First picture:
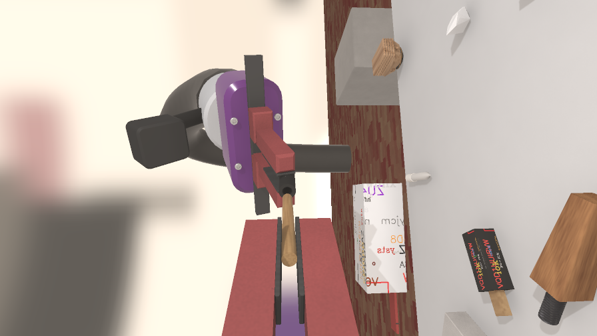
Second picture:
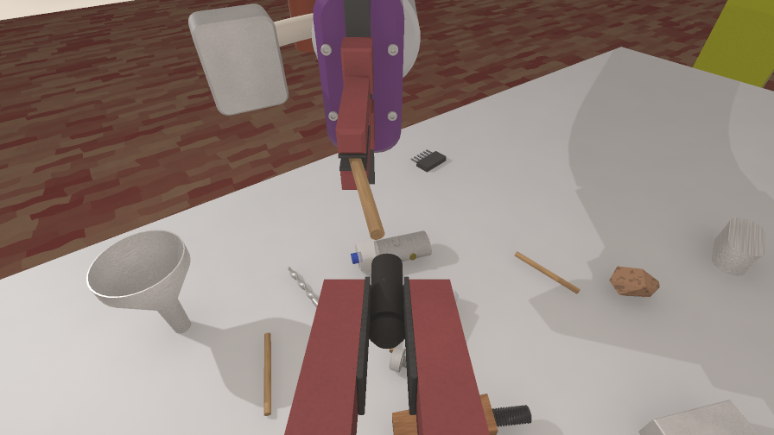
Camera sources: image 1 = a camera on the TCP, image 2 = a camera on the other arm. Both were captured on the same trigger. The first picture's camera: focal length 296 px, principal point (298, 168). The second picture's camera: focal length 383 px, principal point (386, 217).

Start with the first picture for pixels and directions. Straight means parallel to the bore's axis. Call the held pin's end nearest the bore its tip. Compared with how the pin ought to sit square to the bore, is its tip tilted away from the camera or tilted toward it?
Away from the camera
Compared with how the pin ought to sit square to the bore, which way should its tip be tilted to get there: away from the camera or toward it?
Toward it
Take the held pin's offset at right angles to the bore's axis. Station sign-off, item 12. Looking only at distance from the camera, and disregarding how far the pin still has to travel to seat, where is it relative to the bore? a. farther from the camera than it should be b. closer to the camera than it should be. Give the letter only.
b
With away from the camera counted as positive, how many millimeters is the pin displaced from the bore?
-3 mm
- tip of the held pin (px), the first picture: (287, 198)
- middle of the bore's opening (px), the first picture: (287, 191)
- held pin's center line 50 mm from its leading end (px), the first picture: (289, 250)
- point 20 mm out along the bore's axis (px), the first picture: (287, 214)
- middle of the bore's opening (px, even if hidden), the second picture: (387, 263)
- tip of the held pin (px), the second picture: (377, 234)
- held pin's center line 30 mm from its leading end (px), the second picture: (359, 175)
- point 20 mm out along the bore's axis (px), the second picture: (387, 214)
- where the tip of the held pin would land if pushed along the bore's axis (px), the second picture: (376, 263)
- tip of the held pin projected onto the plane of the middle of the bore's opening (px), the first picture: (287, 186)
